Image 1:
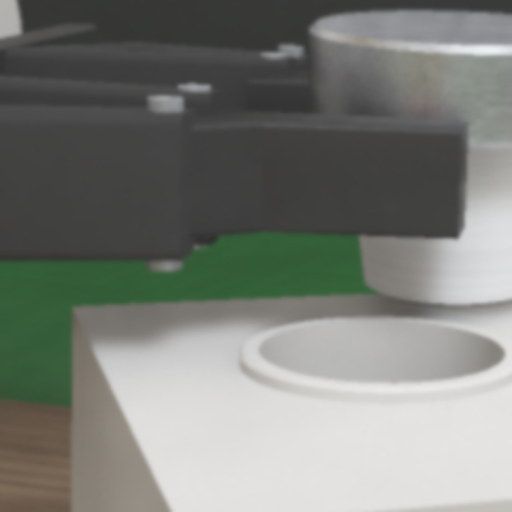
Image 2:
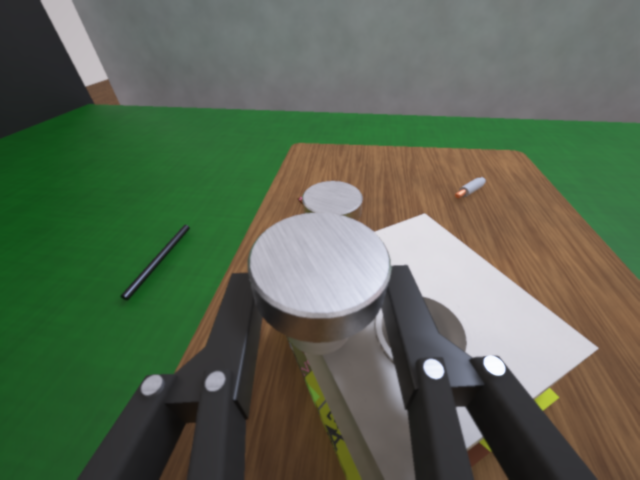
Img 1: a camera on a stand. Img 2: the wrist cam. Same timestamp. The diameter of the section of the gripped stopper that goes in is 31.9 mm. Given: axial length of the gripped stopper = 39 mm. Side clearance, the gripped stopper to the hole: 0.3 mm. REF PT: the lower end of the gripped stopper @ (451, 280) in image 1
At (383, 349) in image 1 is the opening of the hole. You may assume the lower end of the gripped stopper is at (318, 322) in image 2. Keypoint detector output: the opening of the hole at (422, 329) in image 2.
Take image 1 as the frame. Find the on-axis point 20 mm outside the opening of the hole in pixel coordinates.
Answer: (387, 200)
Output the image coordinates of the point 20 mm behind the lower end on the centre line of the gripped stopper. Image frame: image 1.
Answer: (454, 153)
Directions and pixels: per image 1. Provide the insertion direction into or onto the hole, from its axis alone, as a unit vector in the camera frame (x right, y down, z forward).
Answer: [-0.05, 0.99, 0.16]
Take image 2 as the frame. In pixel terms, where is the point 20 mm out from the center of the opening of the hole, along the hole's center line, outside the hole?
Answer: (434, 298)
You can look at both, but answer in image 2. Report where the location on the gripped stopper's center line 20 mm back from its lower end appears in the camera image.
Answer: (319, 292)
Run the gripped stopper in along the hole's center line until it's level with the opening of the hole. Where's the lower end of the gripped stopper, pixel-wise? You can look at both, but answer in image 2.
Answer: (318, 323)
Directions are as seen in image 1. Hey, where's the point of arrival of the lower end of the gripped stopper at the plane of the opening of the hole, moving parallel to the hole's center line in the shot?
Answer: (450, 285)
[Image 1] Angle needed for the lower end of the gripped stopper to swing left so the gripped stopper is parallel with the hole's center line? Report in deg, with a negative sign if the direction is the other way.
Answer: 0
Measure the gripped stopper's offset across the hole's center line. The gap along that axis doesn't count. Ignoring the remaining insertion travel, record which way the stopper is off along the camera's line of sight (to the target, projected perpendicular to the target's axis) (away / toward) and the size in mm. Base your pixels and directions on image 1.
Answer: Away, 40 mm
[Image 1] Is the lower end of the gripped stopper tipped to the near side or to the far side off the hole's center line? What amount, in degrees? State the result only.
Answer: 3 degrees to the far side
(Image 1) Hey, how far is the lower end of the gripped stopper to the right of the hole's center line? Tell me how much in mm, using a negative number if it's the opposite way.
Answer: 9
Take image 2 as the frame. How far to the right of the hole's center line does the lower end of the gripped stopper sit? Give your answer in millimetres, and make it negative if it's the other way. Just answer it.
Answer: -41
